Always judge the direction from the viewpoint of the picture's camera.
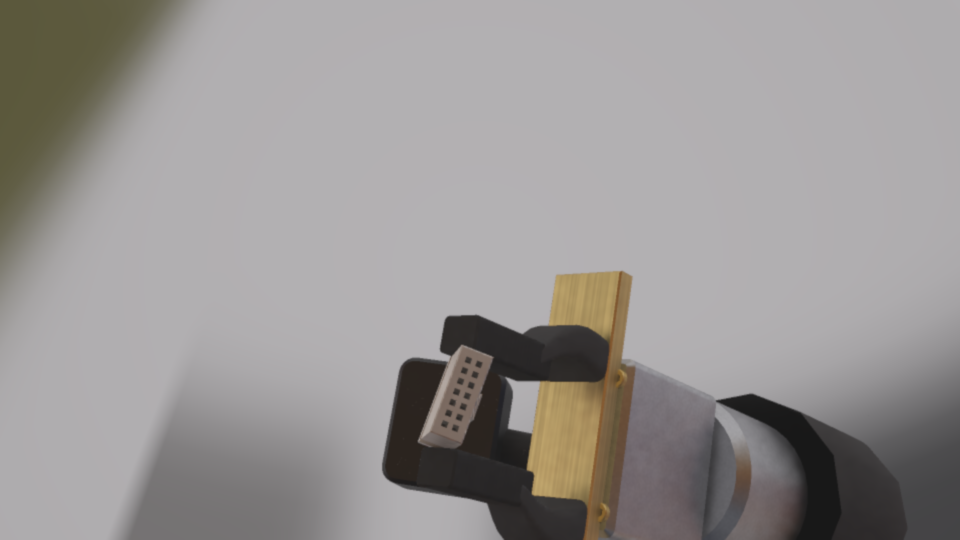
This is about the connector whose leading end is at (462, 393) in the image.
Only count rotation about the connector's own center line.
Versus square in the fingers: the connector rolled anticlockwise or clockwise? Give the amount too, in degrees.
Clockwise, 10.8 degrees
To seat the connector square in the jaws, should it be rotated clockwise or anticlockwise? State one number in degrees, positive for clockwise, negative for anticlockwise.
-10.8
